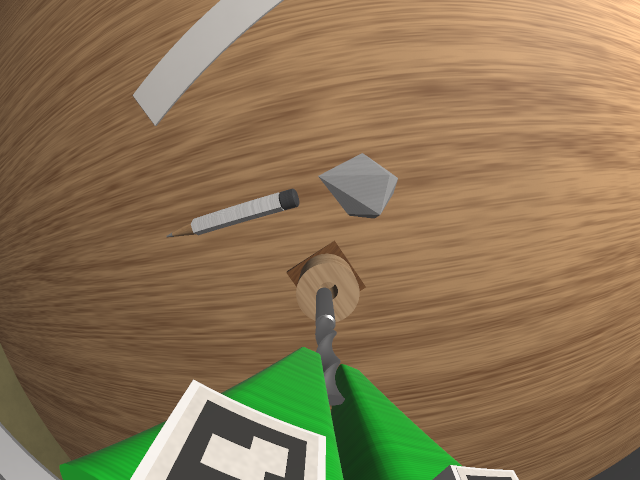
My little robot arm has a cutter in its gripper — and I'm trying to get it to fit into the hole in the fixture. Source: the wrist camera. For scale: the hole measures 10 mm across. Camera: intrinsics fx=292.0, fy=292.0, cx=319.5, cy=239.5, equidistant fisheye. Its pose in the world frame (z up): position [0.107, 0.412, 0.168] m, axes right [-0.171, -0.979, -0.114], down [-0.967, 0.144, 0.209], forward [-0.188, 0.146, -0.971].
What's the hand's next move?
Move the cutter 2 mm right. Then slide it straight in.
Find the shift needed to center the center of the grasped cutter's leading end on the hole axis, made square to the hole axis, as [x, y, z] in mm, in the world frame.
[0.5, -2.4, -0.3]
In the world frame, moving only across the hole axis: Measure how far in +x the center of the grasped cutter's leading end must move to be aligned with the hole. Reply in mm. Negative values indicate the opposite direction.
1
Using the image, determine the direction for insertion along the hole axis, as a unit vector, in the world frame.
[-0.06, 0.13, -0.99]
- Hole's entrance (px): (328, 291)
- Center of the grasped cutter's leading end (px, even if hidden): (323, 294)
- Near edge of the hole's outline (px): (327, 282)
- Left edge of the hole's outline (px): (318, 292)
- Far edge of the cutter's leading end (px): (324, 300)
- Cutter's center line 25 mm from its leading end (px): (324, 312)
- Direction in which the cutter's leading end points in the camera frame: [0.00, -0.13, 0.99]
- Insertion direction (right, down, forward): [0.00, -0.13, 0.99]
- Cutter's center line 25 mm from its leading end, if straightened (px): (324, 312)
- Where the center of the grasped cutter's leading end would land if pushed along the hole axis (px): (323, 293)
